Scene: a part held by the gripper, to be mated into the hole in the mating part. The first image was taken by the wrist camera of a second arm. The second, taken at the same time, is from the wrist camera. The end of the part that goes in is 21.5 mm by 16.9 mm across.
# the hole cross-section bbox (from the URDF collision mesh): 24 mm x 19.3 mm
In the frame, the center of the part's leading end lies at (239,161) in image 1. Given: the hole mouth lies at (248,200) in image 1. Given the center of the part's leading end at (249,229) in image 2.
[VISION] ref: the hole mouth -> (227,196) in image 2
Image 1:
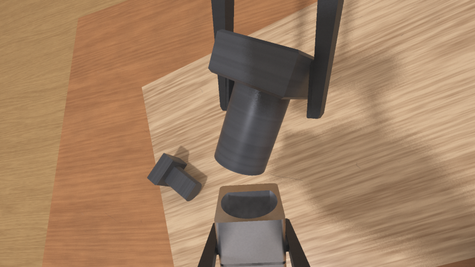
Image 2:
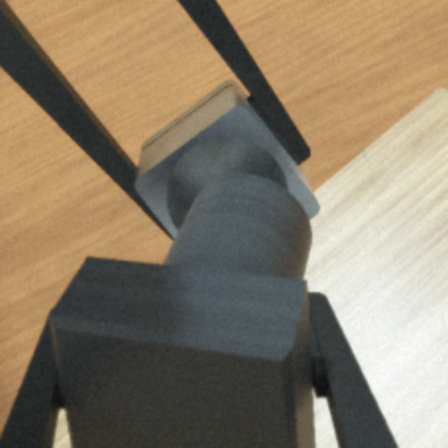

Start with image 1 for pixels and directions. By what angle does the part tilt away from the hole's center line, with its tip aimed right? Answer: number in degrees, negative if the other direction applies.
-21

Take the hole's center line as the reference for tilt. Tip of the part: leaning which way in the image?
Left

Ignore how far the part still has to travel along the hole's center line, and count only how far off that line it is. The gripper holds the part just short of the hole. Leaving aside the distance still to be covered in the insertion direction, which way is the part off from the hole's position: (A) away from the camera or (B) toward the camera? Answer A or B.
A

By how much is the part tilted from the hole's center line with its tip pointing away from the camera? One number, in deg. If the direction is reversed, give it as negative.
1

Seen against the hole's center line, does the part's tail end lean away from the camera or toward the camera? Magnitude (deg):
toward, 1 degree

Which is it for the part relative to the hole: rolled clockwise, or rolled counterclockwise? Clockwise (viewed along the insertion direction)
clockwise

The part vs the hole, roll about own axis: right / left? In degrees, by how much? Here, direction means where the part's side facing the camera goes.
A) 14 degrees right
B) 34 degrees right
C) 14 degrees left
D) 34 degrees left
D
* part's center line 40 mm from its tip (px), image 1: (271,63)
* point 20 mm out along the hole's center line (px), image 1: (245,157)
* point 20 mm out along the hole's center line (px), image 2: (233,235)
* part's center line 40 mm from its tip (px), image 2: (187,400)
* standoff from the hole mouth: 18 mm
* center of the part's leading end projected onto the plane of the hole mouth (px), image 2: (242,195)
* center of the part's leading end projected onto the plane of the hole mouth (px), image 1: (242,199)

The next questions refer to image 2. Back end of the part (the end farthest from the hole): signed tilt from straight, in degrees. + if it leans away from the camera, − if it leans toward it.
9°

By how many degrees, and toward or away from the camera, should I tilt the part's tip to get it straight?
9 degrees, away from the camera.
